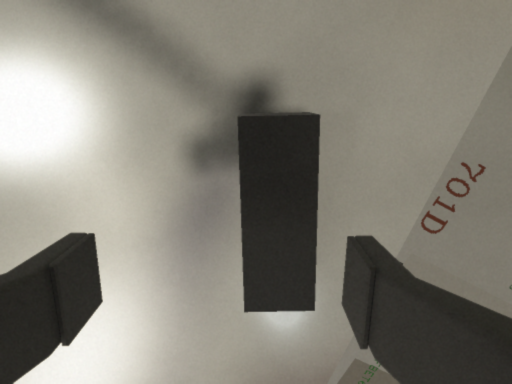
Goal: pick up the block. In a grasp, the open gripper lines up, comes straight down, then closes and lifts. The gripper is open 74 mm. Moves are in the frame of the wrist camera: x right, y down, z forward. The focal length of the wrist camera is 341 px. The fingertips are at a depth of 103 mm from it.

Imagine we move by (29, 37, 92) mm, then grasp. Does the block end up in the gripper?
Yes.

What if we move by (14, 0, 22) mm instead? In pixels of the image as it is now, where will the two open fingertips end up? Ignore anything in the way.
(164, 254) and (365, 256)
